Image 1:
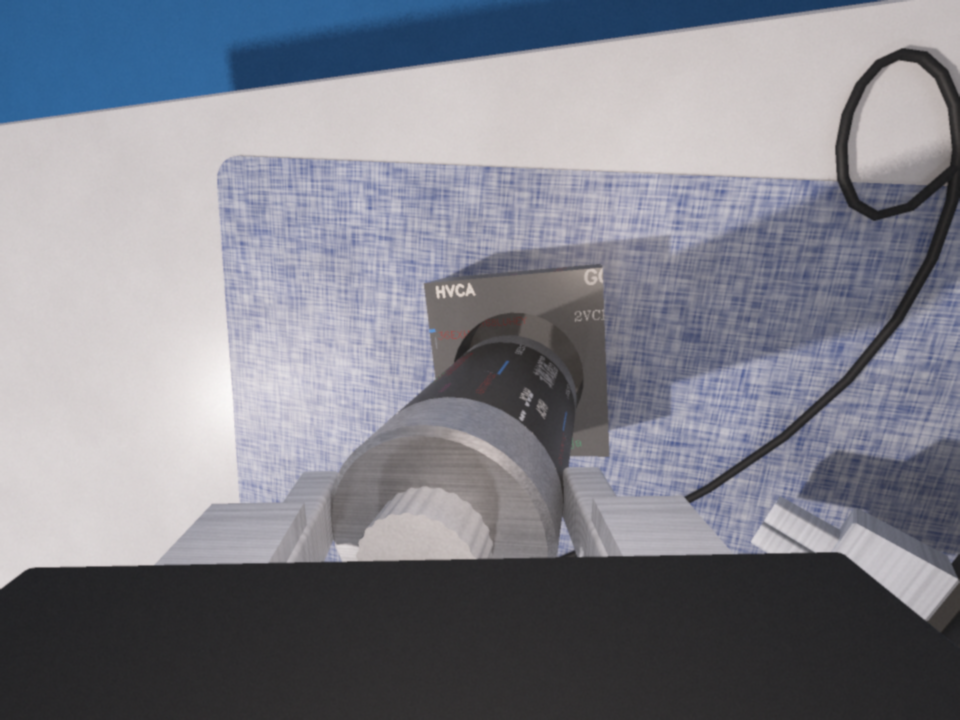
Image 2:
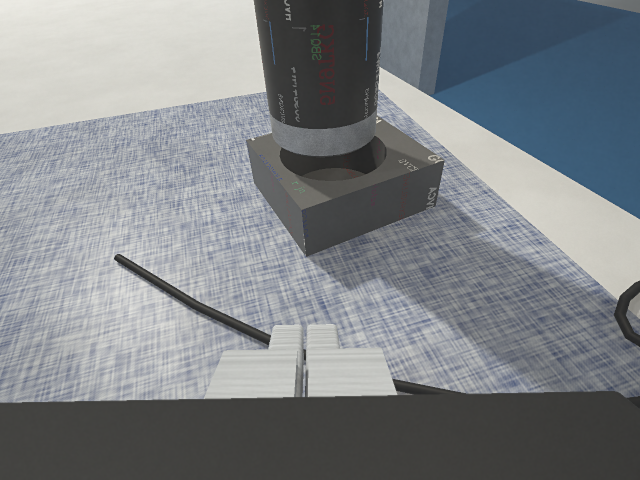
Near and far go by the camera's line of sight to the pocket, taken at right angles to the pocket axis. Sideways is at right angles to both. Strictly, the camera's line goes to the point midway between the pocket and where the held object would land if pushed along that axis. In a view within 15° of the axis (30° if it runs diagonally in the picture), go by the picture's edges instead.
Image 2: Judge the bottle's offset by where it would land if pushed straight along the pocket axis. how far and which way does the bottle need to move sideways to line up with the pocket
5.0 mm right
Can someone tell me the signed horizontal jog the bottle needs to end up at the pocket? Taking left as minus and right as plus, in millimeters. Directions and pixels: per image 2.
+5.0 mm
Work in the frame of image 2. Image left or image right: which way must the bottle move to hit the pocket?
Image right
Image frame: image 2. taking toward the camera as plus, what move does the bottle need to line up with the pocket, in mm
-2.2 mm
